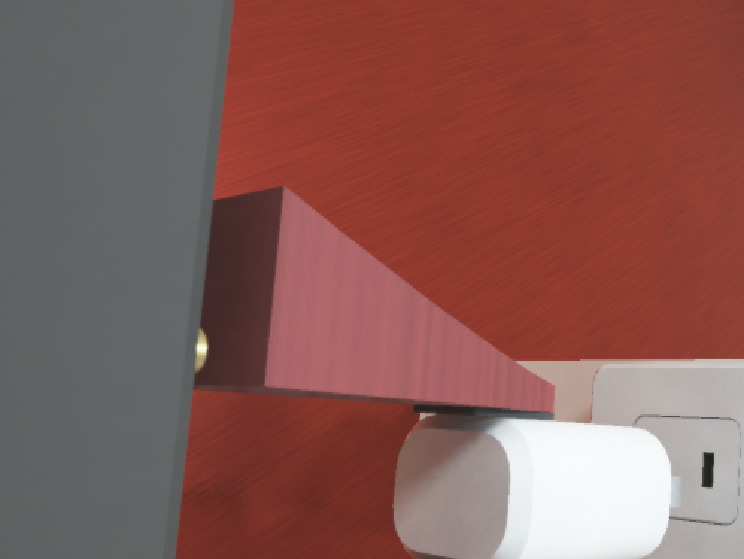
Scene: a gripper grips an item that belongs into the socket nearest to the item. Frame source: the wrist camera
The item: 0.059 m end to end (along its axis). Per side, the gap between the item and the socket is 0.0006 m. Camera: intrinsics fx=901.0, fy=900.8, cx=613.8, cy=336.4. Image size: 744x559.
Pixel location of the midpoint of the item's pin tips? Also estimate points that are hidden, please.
(654, 488)

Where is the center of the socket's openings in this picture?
(682, 468)

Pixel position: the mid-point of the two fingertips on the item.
(519, 491)

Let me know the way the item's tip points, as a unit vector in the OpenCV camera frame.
[0.59, 0.12, 0.80]

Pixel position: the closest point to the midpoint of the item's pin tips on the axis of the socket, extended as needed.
(666, 468)

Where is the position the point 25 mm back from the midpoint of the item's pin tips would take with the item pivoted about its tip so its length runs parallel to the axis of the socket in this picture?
(580, 491)

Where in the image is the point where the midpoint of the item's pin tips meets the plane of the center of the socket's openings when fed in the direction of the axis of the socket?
(670, 488)

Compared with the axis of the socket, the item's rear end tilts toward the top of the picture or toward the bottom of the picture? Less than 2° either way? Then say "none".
none

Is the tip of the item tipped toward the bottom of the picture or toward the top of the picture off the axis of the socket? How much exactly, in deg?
down, 0.4°

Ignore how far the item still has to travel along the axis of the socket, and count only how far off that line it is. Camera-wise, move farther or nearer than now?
Nearer

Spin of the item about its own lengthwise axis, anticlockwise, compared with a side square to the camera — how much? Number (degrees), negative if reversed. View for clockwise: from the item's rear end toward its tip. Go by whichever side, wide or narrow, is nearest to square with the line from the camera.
-5.5

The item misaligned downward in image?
Yes
